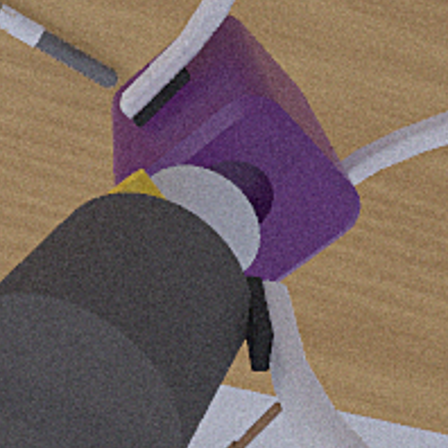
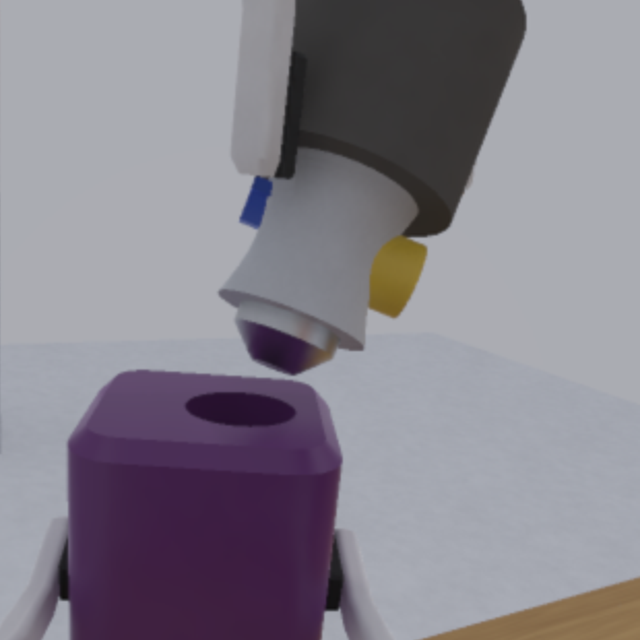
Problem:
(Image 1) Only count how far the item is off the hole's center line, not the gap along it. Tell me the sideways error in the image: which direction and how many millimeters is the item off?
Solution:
Left, 3.8 mm
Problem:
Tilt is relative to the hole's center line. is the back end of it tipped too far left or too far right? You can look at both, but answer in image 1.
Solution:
left
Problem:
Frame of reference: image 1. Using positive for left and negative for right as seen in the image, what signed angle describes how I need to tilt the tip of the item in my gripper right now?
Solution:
25°
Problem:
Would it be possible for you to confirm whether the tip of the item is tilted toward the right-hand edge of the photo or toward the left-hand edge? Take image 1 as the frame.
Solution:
It is tilted toward the right-hand edge.
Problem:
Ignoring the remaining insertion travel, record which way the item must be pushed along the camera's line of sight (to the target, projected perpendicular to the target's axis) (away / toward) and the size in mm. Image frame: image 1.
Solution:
Away, 2.6 mm
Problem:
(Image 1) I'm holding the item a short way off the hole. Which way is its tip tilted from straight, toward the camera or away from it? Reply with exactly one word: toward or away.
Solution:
away
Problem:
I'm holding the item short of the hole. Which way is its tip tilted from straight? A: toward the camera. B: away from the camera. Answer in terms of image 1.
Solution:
B
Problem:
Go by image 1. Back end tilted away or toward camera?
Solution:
toward
